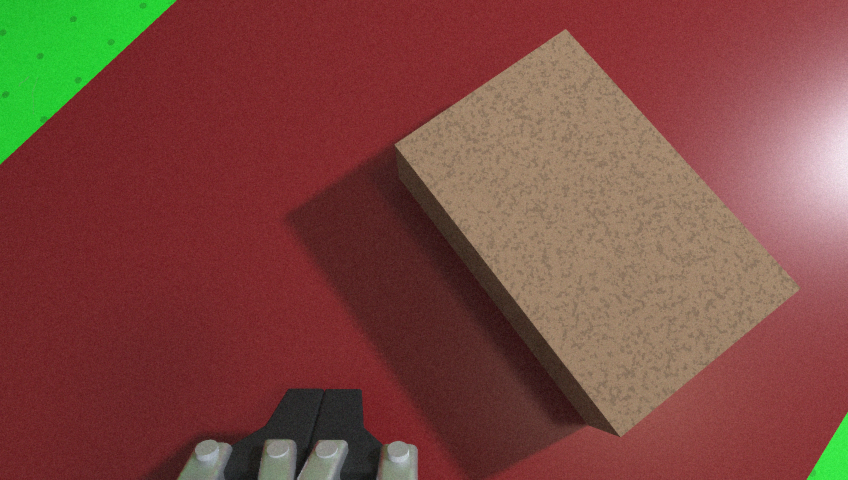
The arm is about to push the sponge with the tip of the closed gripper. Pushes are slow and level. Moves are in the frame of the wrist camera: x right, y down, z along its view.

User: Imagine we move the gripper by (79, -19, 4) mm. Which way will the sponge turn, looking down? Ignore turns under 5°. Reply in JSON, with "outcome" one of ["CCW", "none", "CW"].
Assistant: {"outcome": "CCW"}

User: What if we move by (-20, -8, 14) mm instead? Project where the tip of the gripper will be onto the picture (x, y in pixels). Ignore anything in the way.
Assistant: (265, 369)

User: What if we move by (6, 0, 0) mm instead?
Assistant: (349, 413)

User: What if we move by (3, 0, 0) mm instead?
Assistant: (337, 412)

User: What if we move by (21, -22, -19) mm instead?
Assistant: (402, 340)
